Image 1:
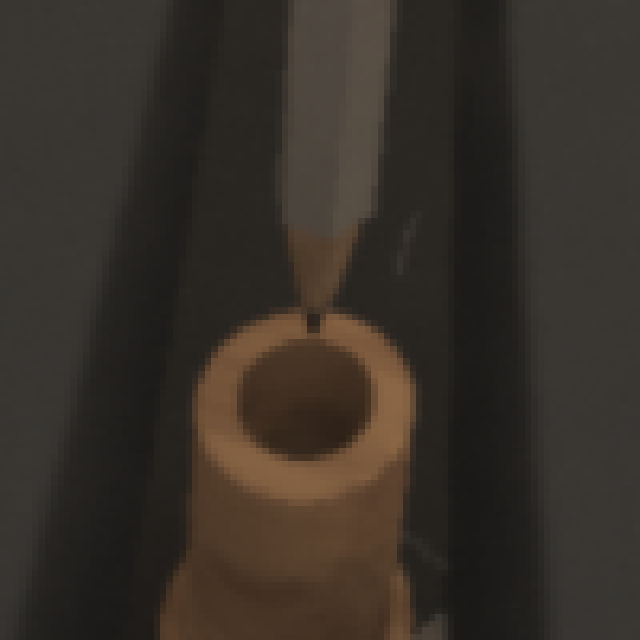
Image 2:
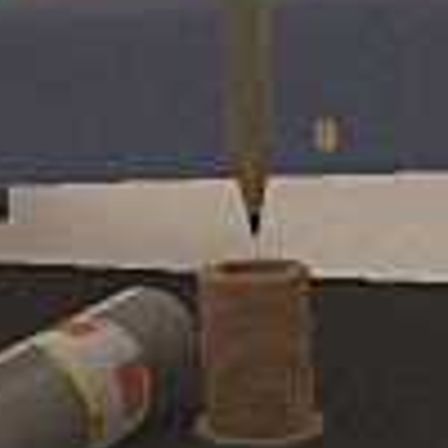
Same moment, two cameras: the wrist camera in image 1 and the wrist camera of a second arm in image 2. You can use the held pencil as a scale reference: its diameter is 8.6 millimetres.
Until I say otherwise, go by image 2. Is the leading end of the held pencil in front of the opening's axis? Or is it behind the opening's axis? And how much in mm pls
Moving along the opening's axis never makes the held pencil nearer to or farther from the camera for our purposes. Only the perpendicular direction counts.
In front, 1.4 mm
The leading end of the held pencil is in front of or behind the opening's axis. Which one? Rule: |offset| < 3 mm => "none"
none
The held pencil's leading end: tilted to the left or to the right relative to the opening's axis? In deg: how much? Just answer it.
0 degrees
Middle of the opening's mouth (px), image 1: (306, 397)
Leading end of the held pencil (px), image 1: (313, 331)
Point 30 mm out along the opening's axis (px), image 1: (329, 122)
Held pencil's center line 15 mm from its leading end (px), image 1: (325, 197)
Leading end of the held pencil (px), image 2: (255, 236)
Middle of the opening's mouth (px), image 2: (253, 268)
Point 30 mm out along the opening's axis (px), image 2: (244, 91)
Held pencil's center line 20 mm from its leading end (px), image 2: (249, 117)
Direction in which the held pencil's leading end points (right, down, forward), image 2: [0.05, 0.98, 0.17]
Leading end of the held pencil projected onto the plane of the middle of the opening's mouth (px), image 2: (256, 270)
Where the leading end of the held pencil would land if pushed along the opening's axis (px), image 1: (309, 382)
